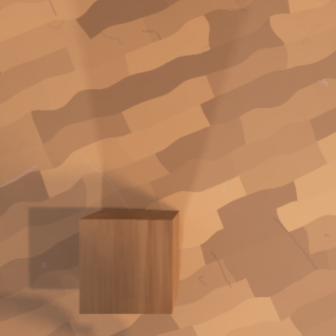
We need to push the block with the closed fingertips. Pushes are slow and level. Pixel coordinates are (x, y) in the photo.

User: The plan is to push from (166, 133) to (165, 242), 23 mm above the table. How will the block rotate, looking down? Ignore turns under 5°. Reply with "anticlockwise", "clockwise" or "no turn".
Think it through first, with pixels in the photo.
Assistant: In the photo, it goes mostly down.
The center of mass is at (133, 257). Projected to the push's height, it's at (128, 263).
The push's line passes right of the center of mass.
Pushing down, right of the center of mass, turns it clockwise.
Answer: clockwise
